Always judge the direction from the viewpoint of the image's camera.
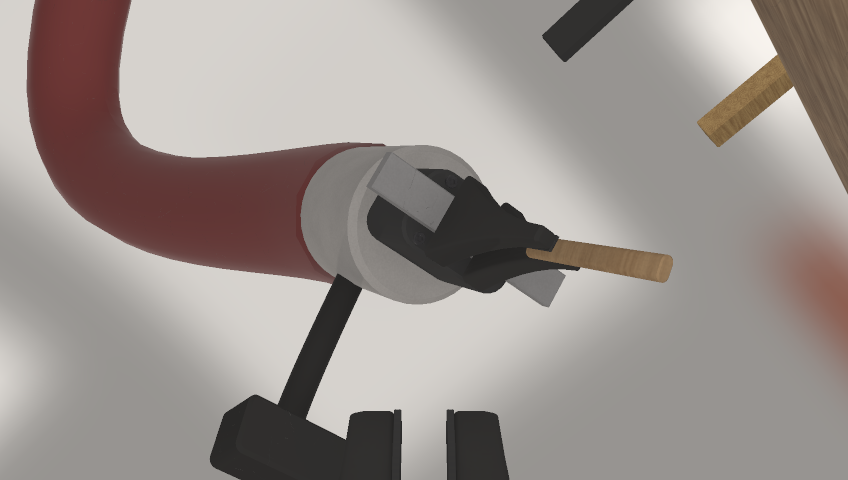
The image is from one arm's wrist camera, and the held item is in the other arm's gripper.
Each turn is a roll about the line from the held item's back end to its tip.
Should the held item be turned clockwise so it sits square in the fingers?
Yes
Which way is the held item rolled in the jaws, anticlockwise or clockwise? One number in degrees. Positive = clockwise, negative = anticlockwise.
-11
